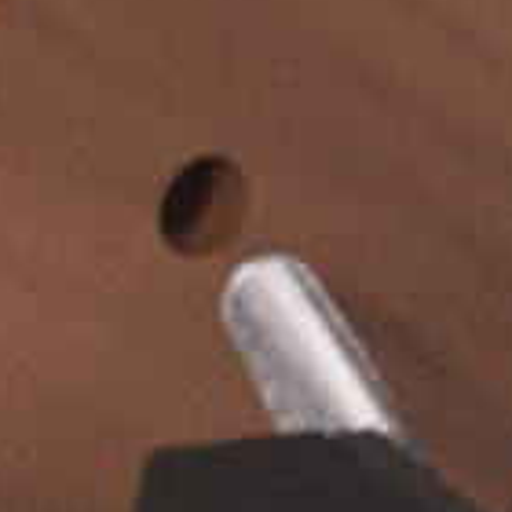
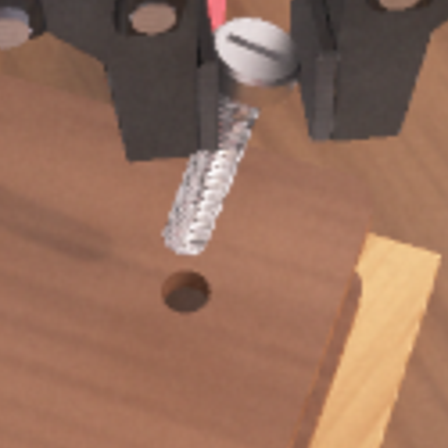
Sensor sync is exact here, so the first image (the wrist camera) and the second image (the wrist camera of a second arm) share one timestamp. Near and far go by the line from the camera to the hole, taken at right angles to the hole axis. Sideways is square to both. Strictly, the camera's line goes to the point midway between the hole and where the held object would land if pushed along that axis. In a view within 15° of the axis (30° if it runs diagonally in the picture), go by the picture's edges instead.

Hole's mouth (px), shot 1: (204, 207)
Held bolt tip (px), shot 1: (268, 298)
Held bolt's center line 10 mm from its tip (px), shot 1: (316, 381)
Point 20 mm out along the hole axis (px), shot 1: (382, 325)
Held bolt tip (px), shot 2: (184, 239)
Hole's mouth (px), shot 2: (185, 291)
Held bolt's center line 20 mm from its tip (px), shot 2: (222, 140)
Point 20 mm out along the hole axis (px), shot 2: (184, 210)
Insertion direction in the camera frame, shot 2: [0.04, 0.62, 0.79]
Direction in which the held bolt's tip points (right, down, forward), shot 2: [-0.21, 0.68, 0.70]
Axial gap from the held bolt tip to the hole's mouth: 8.9 mm
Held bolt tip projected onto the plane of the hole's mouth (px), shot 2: (184, 274)
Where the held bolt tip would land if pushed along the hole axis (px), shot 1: (196, 247)
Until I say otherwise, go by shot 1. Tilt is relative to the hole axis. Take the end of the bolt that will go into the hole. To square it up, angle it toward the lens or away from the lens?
Toward the lens
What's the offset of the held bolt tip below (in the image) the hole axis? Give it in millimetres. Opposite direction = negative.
2.4
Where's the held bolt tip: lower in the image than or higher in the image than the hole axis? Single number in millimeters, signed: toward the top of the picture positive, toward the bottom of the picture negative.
-2.4
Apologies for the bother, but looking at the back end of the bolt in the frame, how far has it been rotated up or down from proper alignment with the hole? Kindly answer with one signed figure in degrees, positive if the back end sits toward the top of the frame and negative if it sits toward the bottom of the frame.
-11.8°
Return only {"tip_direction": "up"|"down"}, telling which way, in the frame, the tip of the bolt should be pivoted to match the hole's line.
{"tip_direction": "down"}
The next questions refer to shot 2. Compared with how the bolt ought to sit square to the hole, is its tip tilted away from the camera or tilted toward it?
Toward it
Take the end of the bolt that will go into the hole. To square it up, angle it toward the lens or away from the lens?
Away from the lens
